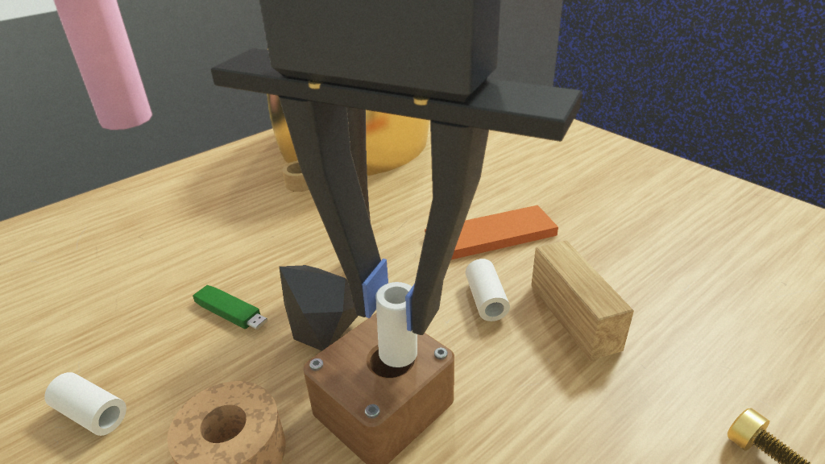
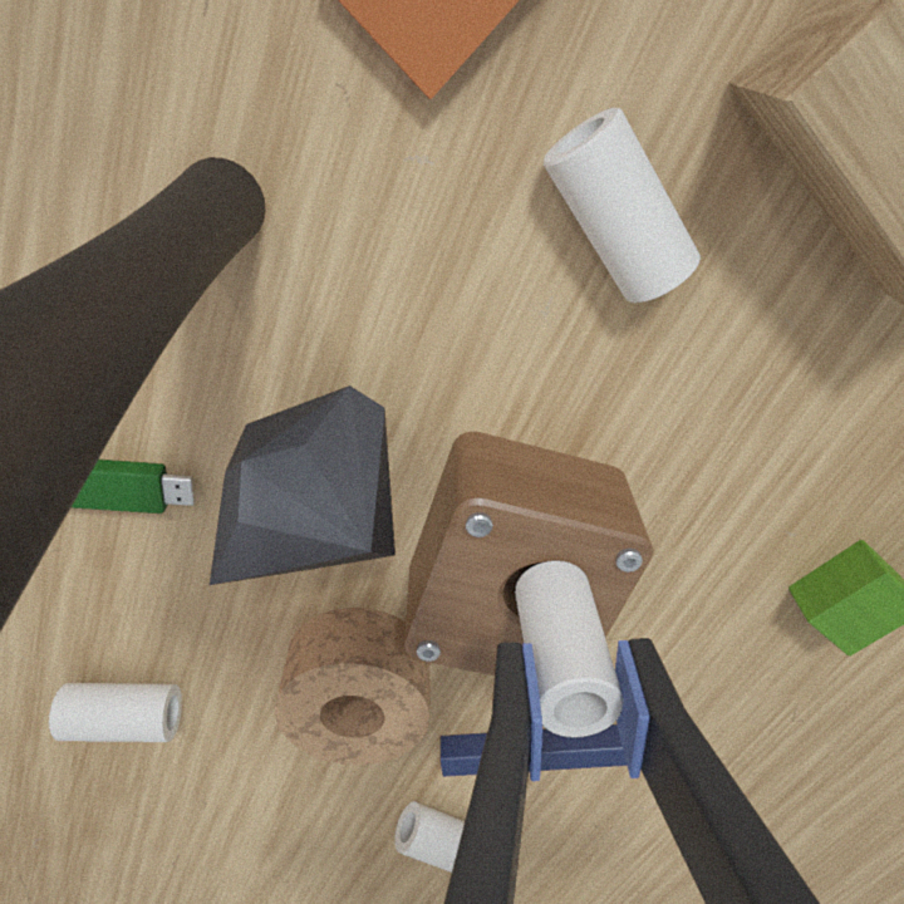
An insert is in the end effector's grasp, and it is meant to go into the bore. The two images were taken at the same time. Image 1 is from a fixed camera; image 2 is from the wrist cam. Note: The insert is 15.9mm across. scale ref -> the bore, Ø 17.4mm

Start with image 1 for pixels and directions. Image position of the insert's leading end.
(398, 352)
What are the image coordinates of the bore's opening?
(390, 359)
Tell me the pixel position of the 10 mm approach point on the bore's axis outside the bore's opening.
(389, 342)
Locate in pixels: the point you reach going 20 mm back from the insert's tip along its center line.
(397, 317)
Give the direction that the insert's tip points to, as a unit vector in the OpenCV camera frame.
[0.00, 0.81, 0.59]
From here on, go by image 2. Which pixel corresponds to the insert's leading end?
(552, 589)
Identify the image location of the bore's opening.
(542, 596)
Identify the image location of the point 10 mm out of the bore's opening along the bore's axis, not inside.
(548, 629)
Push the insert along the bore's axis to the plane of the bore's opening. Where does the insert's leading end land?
(551, 584)
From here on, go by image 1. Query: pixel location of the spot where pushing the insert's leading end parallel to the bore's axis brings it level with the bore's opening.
(398, 354)
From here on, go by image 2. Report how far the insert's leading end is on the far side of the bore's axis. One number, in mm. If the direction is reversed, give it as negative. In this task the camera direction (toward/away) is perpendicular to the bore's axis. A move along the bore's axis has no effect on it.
-3
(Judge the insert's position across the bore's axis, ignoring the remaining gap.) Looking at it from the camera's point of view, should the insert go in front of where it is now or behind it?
behind
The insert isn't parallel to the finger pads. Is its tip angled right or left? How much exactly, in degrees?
2 degrees left
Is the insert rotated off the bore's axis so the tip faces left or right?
Left
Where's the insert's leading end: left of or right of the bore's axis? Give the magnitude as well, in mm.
2 mm right
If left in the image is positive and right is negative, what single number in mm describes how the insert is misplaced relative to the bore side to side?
-2 mm
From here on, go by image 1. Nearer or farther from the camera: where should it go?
nearer
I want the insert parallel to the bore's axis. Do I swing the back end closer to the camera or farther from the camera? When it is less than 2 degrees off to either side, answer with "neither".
neither
